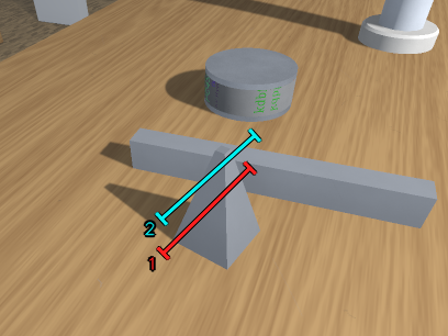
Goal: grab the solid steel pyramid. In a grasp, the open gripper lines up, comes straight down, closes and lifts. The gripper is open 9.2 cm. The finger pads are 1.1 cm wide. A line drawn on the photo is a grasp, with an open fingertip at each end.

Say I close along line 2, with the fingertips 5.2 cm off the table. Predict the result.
It's held firmly, and lifts cleanly.
